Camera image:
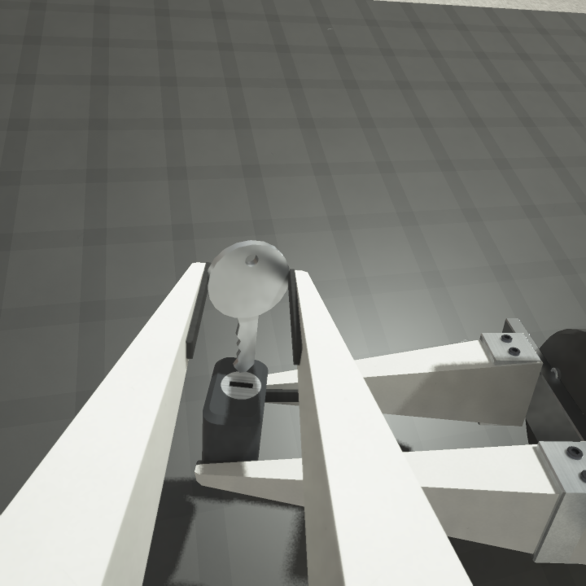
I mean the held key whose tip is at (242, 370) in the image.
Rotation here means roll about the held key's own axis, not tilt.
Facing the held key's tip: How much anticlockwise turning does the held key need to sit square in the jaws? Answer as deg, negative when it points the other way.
19

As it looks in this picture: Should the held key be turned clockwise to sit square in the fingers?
yes

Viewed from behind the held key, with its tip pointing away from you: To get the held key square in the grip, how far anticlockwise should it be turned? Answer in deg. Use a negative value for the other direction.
-19
